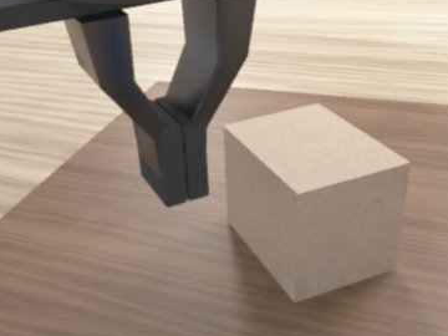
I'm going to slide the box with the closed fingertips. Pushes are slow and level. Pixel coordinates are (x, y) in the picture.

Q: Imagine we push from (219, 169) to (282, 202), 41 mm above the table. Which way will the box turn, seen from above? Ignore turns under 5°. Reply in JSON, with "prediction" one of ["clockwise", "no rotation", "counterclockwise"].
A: {"prediction": "counterclockwise"}
